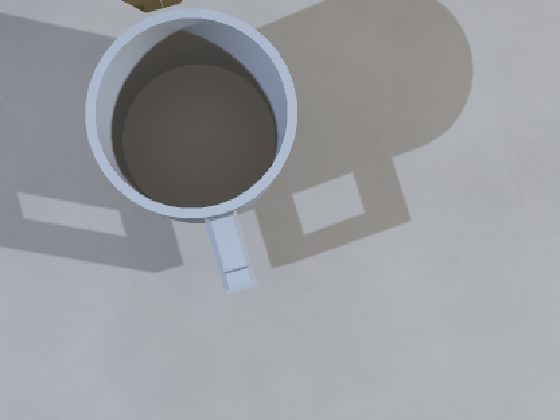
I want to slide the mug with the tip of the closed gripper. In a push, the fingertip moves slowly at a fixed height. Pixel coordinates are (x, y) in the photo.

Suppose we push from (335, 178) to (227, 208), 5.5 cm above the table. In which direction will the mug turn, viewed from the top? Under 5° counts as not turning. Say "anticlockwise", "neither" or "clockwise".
clockwise
